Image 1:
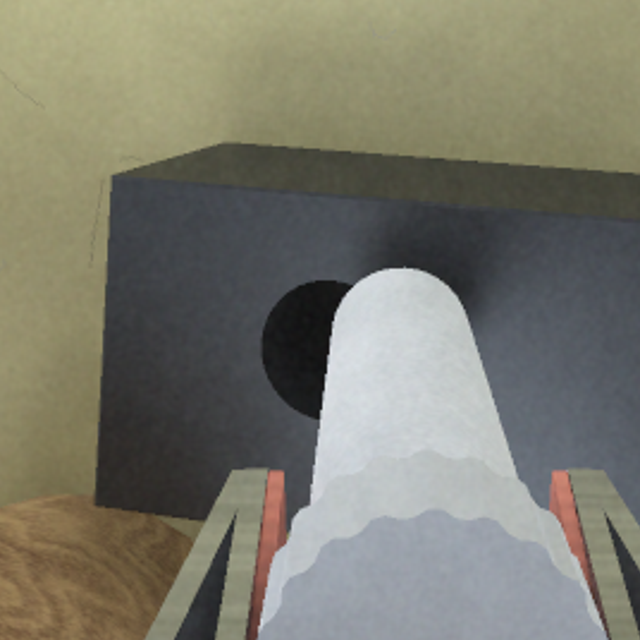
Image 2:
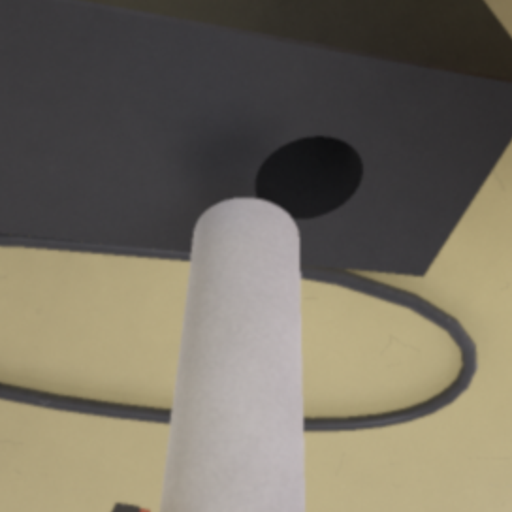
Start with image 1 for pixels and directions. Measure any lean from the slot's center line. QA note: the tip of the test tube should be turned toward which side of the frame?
Right
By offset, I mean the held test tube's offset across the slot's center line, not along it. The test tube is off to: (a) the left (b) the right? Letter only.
b
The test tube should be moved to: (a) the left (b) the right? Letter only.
a
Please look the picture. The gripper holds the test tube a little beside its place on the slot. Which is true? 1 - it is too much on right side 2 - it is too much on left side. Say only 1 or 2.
1
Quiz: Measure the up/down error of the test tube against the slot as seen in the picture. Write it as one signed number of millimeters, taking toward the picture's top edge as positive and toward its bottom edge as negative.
+5.3 mm
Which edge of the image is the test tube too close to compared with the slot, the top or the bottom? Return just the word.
top
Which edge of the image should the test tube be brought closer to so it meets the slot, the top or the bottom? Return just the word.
bottom
